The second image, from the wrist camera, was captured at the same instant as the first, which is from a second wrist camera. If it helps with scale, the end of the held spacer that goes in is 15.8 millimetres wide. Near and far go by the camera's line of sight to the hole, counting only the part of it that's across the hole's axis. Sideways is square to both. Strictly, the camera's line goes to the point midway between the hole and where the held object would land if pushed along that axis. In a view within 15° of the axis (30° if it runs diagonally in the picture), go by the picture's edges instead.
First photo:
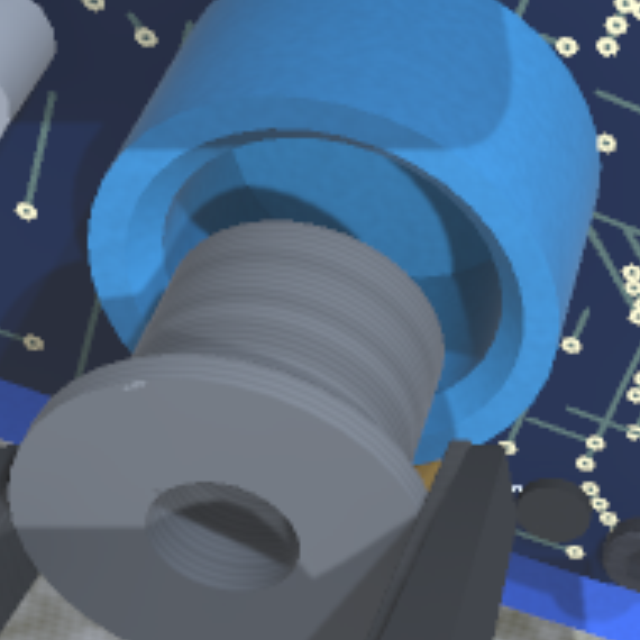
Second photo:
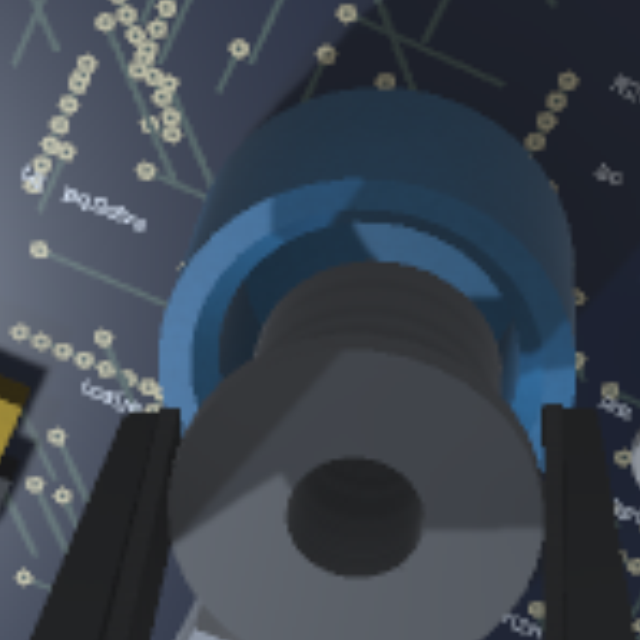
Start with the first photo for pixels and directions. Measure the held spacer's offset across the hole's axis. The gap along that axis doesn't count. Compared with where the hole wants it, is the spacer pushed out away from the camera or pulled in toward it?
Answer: Pushed out
